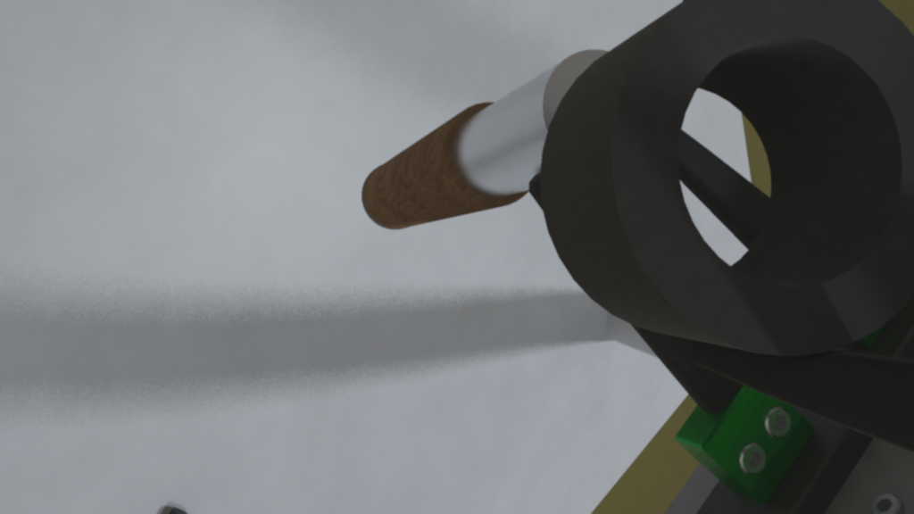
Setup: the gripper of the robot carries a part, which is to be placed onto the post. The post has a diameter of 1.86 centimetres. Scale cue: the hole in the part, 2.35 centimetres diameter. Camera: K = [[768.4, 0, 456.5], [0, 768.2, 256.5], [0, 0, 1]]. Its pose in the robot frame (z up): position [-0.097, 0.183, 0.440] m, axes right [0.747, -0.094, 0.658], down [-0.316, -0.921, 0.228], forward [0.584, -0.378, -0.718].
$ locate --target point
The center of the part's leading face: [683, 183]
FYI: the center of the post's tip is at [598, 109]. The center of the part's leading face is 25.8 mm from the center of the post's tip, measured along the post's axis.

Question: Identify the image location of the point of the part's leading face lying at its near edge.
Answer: [546, 228]
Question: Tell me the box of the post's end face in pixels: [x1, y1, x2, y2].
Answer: [542, 49, 652, 169]
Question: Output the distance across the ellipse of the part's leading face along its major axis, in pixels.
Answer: 302
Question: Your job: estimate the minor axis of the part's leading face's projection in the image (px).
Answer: 275
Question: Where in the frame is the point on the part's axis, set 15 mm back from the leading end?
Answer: [756, 169]
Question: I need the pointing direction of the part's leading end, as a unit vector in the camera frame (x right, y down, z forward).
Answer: [-0.20, 0.00, 0.98]
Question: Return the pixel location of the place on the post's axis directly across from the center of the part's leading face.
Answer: [696, 68]
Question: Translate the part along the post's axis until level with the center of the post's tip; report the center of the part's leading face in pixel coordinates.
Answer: [587, 201]
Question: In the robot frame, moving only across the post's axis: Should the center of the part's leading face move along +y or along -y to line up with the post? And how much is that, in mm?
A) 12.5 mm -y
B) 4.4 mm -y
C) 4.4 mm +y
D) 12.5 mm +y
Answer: D
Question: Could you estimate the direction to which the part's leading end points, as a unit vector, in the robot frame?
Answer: [0.42, -0.35, -0.83]
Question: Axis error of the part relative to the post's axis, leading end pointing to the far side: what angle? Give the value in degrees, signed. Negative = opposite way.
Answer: 4.8
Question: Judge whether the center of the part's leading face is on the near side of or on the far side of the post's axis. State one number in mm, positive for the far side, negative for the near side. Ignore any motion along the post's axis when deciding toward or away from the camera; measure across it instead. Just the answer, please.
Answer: -6.0
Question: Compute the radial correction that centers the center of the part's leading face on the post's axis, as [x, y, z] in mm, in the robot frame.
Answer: [6.2, 12.5, -2.5]
